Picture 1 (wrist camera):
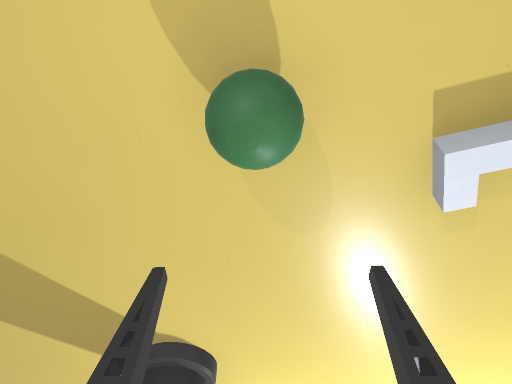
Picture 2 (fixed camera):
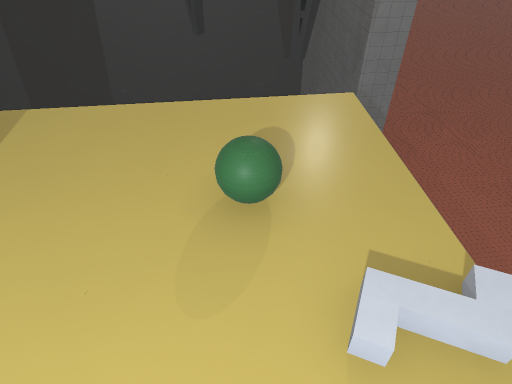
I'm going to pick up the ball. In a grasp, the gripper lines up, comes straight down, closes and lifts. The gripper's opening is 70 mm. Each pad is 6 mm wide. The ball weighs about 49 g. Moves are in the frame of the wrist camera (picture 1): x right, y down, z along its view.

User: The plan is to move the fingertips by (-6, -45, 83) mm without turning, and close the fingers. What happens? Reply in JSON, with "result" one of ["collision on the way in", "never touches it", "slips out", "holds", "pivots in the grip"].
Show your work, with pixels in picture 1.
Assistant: Open fingertips: (190, 162) and (313, 160)
Their height above the table: 34 mm
Way in: clear.
The fingers overlap it by 12 mm from their tips.
They meet a corner or a slope.
That's too steep for friction to hold.
Answer: {"result": "slips out"}

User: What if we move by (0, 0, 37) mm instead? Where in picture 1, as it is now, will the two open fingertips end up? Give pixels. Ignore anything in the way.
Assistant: (186, 254) and (343, 253)

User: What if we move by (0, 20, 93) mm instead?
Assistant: (204, 272) and (321, 271)
